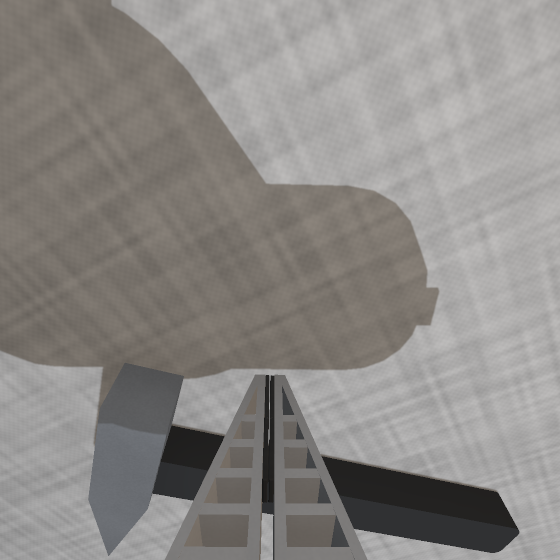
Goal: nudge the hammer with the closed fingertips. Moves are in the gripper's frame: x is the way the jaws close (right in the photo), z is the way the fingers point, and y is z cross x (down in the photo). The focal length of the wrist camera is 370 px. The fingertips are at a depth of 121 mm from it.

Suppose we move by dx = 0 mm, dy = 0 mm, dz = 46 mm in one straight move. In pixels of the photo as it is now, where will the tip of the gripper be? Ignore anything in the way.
[271, 310]

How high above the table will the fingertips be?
-33 mm

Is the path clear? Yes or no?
No
